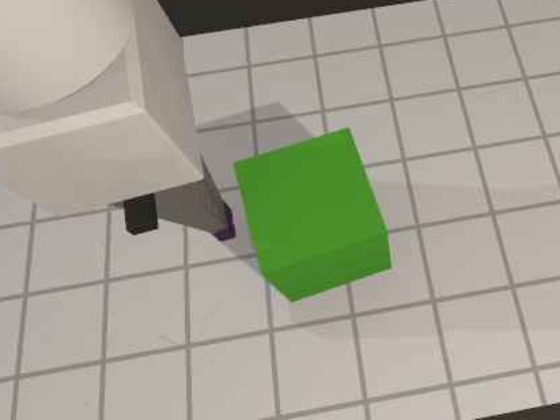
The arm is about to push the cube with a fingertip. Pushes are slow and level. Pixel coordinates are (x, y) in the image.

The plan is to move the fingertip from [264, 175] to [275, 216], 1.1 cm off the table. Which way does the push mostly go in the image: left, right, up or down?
down

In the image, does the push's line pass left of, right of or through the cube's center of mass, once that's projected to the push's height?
Left of it

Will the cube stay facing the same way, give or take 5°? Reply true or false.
false
